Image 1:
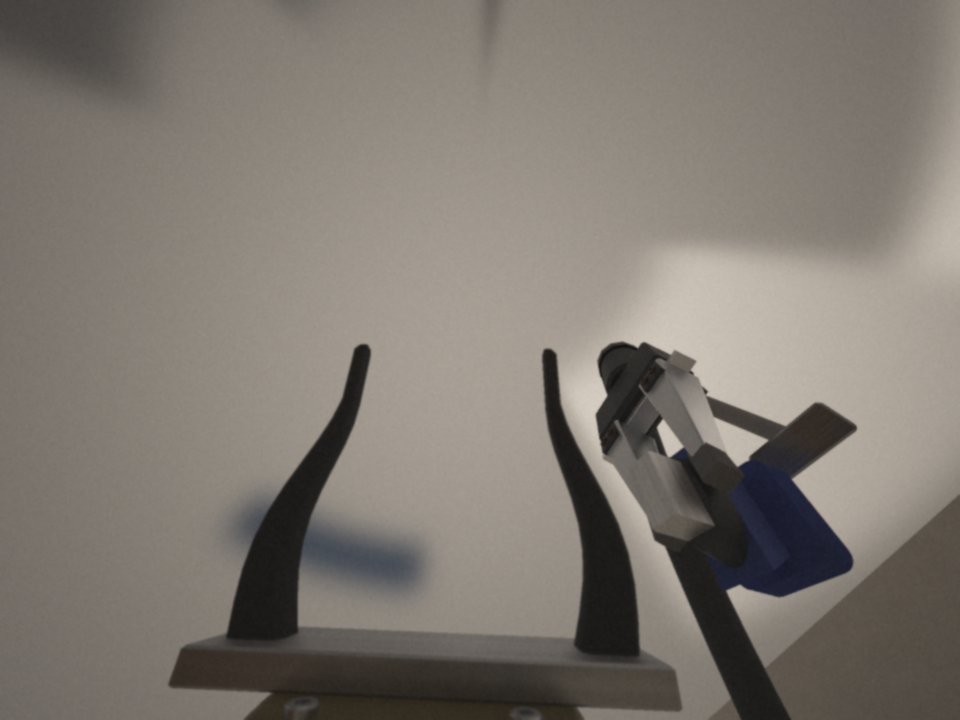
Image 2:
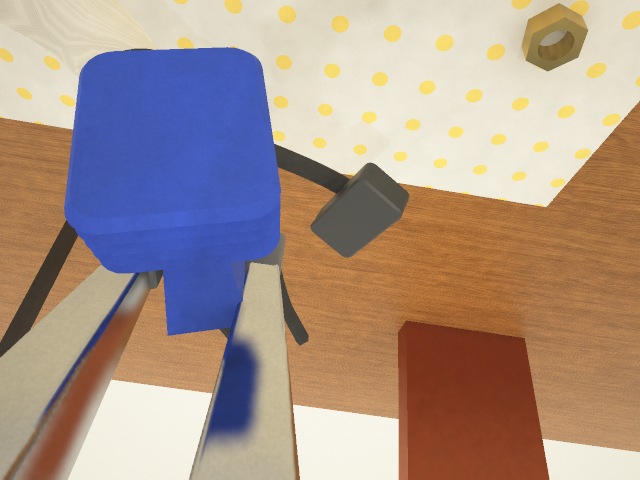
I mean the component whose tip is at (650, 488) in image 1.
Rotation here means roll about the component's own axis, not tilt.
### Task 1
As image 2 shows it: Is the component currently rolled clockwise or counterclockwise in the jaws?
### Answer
counterclockwise
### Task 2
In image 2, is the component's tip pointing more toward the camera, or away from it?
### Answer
away
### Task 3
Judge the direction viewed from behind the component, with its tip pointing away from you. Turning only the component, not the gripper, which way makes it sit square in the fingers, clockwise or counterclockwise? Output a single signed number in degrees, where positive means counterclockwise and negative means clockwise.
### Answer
-15
